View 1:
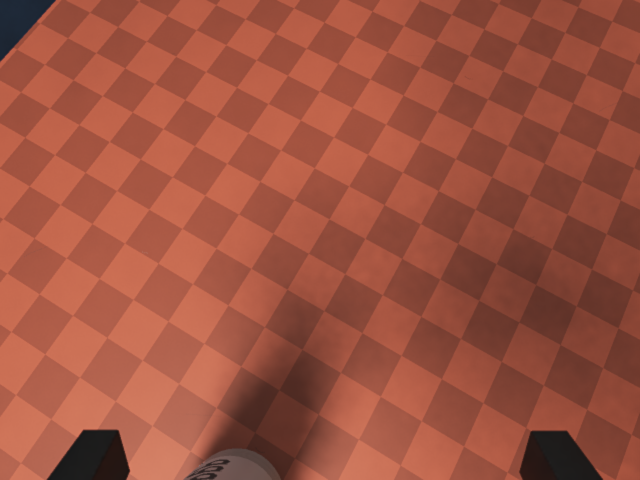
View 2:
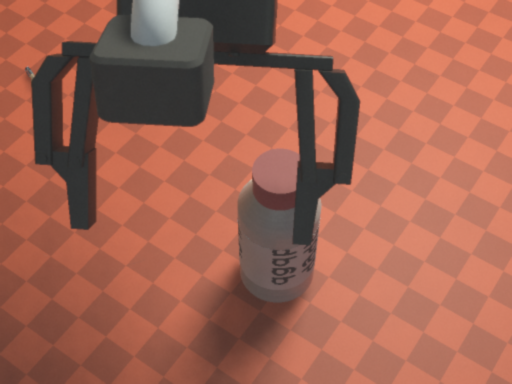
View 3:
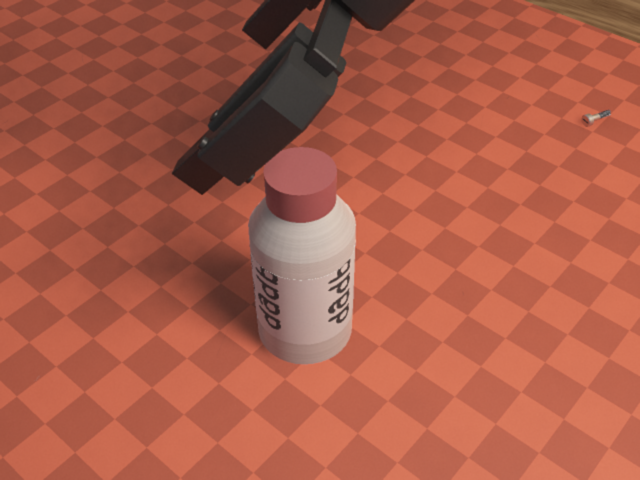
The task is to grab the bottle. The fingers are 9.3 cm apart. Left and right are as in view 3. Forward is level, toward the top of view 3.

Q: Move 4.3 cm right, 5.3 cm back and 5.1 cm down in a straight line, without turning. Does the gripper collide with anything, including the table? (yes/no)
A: no
